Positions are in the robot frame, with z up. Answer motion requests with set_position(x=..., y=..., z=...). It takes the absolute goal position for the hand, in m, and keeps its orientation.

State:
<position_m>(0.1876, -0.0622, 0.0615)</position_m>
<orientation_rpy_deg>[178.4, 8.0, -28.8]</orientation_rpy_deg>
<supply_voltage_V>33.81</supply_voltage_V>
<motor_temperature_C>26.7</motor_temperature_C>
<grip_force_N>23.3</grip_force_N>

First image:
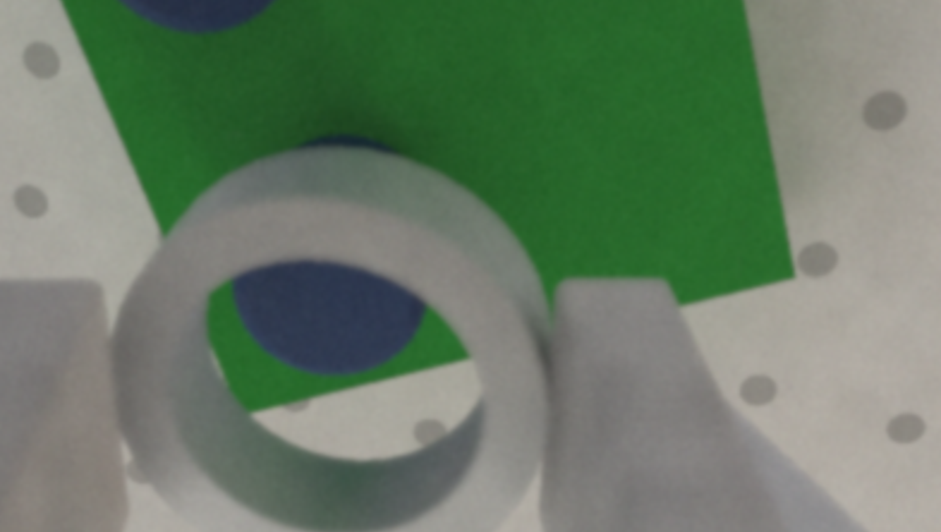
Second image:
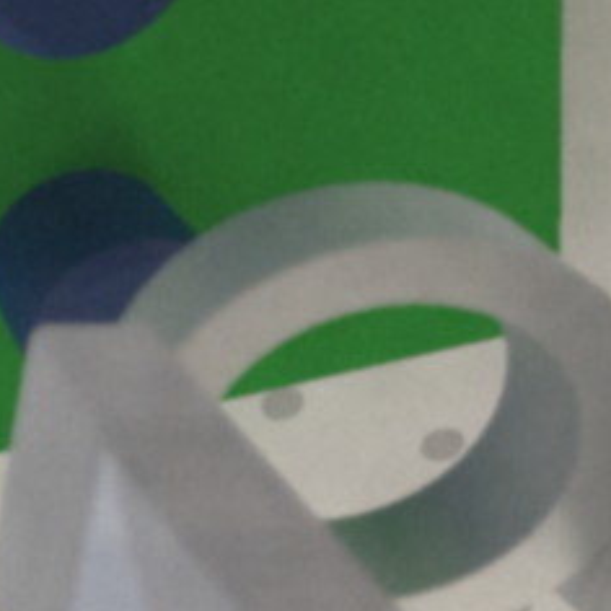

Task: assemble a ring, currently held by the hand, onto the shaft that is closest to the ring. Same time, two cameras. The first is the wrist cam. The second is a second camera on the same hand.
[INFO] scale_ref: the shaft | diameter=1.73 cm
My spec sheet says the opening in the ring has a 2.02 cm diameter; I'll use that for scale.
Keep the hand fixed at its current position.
set_position(x=0.1876, y=-0.0622, z=0.0615)
